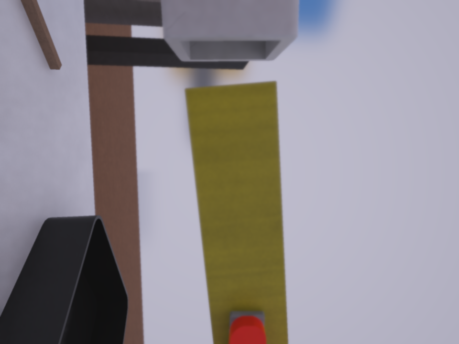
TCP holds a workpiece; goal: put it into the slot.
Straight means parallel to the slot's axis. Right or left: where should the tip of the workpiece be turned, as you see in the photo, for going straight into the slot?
right
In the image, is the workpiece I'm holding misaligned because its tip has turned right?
No
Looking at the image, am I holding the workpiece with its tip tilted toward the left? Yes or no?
Yes
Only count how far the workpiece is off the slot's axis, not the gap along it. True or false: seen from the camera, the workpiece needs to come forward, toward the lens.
False
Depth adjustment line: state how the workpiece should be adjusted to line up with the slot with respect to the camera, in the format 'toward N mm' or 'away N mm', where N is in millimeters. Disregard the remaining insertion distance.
away 5.7 mm
